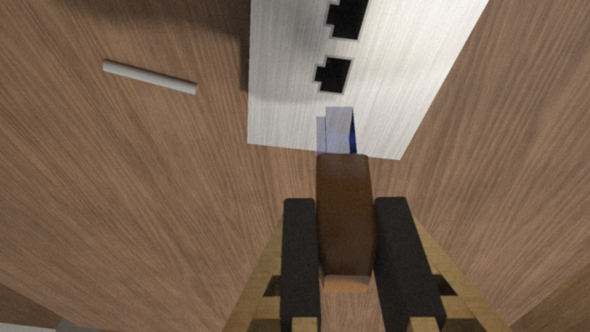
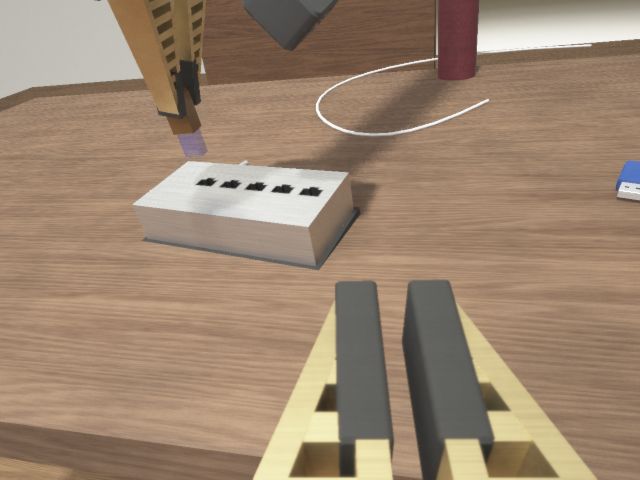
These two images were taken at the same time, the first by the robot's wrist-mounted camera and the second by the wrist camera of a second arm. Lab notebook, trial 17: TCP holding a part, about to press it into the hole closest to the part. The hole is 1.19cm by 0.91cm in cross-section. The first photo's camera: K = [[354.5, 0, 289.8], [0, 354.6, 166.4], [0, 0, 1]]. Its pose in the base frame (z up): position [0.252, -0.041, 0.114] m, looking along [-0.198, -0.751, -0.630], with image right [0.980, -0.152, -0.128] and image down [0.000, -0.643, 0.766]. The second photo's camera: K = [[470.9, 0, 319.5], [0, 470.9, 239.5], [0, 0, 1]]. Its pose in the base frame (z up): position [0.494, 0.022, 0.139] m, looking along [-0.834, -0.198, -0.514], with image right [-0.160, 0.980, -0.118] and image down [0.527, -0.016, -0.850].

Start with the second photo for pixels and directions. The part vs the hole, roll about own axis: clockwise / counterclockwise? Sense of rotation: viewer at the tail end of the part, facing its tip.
Counterclockwise

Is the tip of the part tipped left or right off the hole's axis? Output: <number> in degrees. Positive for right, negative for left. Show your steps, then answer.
Tip at [197, 154]
20 mm back along its center line: [184, 122]
If it were straight, that would be at [186, 122]
The difference has a component of 1.6 px left
At about 1.8 px/mm, that's 1.6 / 1.8 = 0.9 mm
Its tail end leans asin(0.9 / 20) = 3° that way, so its tip points right
Answer: +3

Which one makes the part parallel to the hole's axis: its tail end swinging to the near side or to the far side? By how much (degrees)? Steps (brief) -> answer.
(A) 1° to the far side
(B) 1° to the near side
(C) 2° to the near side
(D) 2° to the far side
If it were straight, the part would be seen about 68° from end-on
It's seen about 70° from end-on
Its tail end leans 70 - 68 = 2° to the far side, so its tip points to the near side
Answer: C

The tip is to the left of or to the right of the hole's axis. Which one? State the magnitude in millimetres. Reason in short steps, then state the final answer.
Tip at [197, 154], hole at [206, 182]
Gap along the axis ≈ 19.3 mm
Pushed straight in, it lands at [206, 182]
Its miss has a component of 0.0 px right
Scale that way ≈ 1.66 px/mm
Offset = 0.0 / 1.66 = 0.0 mm
Answer: 0.0 mm
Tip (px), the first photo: [337, 122]
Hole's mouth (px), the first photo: [334, 75]
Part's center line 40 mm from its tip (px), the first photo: [345, 279]
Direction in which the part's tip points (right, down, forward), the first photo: [0.04, -0.81, 0.59]
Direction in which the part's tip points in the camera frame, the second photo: [0.20, 0.80, 0.56]
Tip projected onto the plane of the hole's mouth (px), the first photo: [334, 75]

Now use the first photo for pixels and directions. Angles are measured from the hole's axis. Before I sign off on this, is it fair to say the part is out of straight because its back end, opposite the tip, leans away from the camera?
Yes
